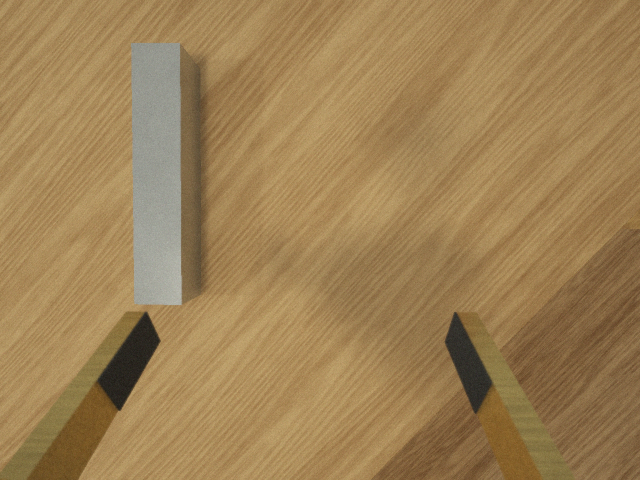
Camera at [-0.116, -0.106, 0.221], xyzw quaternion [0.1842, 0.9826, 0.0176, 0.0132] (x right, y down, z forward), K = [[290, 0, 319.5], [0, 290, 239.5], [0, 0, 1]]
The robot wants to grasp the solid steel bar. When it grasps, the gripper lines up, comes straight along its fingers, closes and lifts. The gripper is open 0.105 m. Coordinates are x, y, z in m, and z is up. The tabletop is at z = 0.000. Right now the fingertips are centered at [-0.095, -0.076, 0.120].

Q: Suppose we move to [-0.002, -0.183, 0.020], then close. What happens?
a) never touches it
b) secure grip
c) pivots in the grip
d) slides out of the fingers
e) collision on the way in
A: b

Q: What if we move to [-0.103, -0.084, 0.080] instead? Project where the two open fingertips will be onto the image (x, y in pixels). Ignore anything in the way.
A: [211, 280] and [424, 280]

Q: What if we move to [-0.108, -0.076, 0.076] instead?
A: [228, 290] and [436, 289]

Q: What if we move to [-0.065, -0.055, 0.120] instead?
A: [102, 410] and [390, 413]

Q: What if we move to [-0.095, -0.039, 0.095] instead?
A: [218, 385] and [455, 386]

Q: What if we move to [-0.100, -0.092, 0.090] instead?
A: [189, 270] and [420, 270]

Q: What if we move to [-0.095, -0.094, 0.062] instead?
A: [203, 262] and [393, 262]

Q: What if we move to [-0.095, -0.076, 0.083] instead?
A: [199, 300] and [416, 301]

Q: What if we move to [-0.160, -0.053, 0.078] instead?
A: [341, 296] and [555, 296]
